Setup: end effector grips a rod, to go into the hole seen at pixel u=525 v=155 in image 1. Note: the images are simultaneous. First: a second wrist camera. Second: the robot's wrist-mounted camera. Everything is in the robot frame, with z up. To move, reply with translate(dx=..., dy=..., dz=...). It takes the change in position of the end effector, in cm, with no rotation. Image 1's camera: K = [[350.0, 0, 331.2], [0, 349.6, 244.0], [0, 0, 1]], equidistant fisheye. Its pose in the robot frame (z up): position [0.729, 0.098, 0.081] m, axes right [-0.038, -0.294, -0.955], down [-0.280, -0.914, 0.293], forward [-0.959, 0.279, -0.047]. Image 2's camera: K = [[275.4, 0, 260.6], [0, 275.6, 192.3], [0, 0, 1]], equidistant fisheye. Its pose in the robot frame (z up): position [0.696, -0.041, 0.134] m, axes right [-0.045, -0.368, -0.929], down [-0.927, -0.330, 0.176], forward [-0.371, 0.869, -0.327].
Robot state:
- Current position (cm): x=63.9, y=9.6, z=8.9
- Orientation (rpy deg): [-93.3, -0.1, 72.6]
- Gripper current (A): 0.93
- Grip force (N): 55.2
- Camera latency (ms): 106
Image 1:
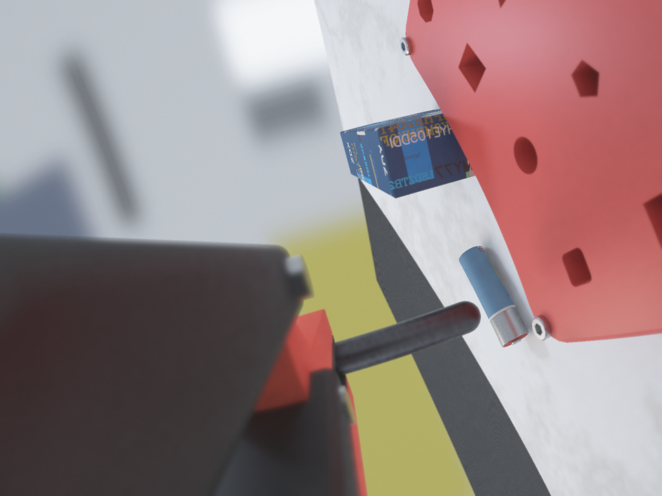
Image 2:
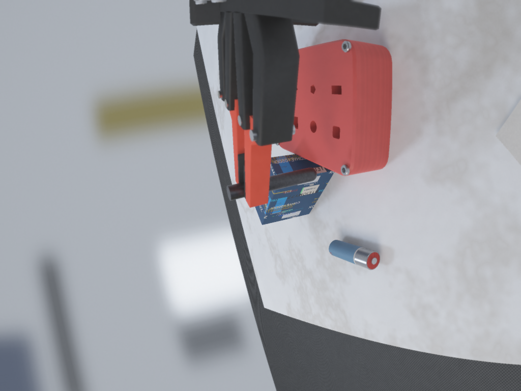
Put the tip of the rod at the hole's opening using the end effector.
translate(dx=2.4, dy=2.8, dz=-1.5)

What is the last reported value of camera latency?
106 ms

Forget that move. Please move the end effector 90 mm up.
translate(dx=0.0, dy=0.0, dz=9.0)
